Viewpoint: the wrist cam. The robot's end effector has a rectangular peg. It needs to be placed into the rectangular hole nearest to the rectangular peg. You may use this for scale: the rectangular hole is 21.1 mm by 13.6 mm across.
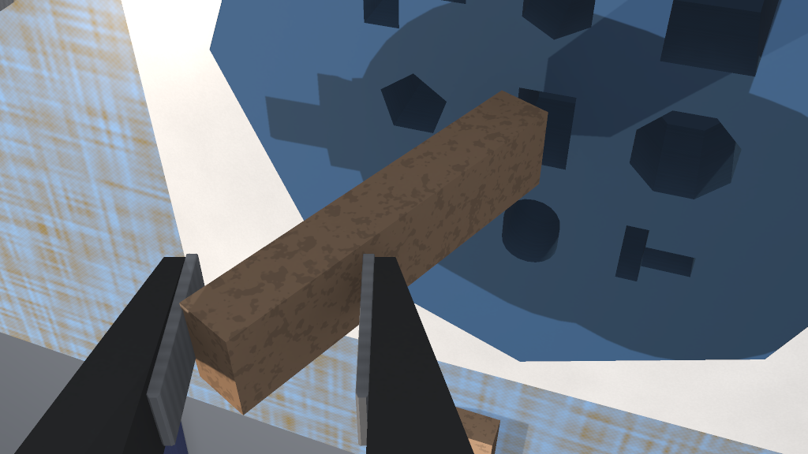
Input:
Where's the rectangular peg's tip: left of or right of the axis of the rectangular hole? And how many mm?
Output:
Left, 4.1 mm

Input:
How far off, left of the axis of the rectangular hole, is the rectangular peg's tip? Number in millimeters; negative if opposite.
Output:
4.1

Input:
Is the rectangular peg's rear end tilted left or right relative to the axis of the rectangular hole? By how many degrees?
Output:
Left, 23°

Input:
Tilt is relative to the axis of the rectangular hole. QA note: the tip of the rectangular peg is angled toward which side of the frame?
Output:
Right

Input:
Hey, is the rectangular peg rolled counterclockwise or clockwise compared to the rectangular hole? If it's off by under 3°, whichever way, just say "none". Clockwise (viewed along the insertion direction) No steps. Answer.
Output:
none

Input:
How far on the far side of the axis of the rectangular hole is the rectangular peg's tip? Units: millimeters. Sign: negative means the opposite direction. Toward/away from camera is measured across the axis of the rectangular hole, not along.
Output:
-3.5

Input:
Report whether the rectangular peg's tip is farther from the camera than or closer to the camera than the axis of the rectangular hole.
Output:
Closer

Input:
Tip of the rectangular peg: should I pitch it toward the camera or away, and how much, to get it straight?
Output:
Away, 7°

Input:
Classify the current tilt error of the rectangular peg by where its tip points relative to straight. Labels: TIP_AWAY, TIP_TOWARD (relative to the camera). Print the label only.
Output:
TIP_TOWARD
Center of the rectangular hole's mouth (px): (542, 129)
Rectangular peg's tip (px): (520, 137)
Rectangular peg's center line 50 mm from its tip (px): (367, 248)
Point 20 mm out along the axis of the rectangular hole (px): (523, 177)
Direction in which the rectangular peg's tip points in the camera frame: [0.69, -0.50, 0.53]
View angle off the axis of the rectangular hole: 35°

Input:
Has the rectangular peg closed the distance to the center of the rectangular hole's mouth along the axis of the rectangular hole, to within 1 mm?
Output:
No
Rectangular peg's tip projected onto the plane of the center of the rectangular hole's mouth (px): (531, 112)
